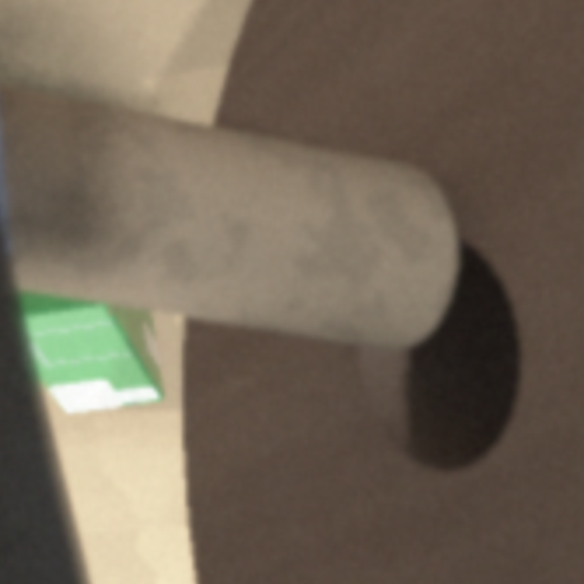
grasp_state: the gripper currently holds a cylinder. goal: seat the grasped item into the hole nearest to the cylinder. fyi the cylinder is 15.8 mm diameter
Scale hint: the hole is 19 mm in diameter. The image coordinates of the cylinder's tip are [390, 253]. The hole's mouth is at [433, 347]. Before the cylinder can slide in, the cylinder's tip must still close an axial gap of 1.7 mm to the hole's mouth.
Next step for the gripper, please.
Move the cylinder 7.1 mm toward the bottom of the picture and 3.7 mm to the near side. Then guide it straight in.
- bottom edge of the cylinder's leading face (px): [384, 348]
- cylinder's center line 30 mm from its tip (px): [71, 197]
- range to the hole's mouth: 11.6 cm
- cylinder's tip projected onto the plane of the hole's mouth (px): [406, 256]
